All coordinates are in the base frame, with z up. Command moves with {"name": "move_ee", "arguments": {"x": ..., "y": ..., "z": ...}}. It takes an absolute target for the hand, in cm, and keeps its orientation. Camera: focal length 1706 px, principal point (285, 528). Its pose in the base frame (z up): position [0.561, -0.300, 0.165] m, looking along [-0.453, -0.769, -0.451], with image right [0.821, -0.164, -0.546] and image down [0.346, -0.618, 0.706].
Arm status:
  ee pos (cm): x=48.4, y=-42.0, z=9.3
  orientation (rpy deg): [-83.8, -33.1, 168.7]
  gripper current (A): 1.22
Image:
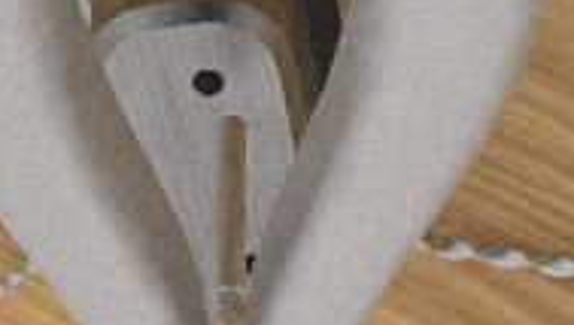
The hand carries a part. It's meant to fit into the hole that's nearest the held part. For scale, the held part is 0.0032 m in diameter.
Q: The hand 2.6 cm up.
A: {"name": "move_ee", "arguments": {"x": 48.4, "y": -42.0, "z": 11.9}}
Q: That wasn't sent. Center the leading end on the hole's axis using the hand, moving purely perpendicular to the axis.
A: {"name": "move_ee", "arguments": {"x": 48.2, "y": -41.9, "z": 9.4}}
